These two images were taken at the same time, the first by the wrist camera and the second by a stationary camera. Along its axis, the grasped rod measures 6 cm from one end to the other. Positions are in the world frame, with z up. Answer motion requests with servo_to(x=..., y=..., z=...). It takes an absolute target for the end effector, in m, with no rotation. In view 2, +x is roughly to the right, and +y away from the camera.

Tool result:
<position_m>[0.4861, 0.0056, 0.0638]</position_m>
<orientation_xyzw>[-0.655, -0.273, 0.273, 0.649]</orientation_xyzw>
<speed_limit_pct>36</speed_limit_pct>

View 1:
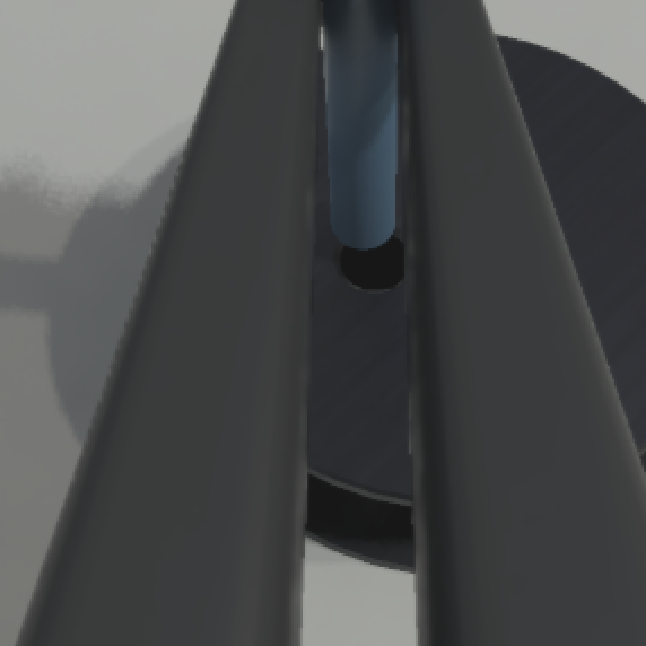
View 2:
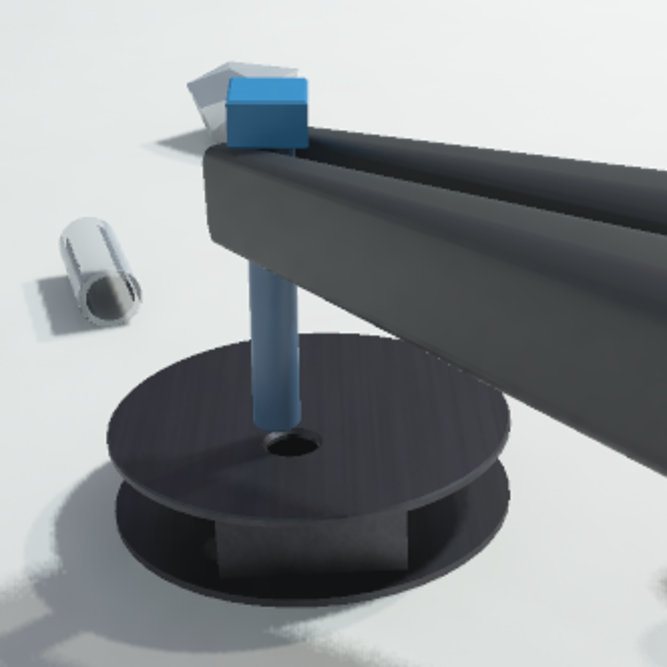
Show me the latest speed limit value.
36%

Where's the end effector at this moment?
[0.4861, 0.0056, 0.0638]

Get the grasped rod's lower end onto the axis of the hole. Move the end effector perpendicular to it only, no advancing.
servo_to(x=0.4886, y=0.0051, z=0.0638)
